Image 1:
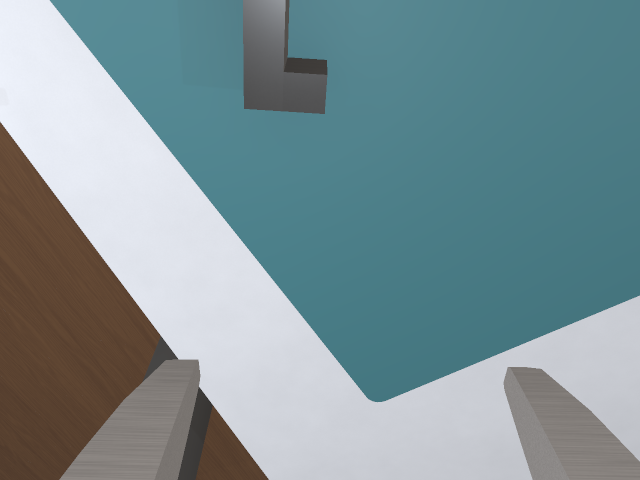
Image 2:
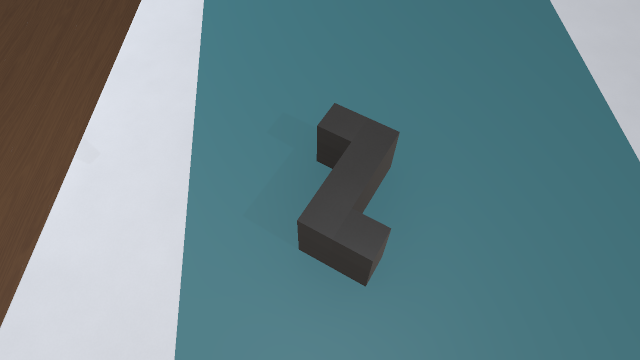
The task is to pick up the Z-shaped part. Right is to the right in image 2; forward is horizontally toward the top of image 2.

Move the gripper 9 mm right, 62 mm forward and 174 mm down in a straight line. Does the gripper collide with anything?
No.
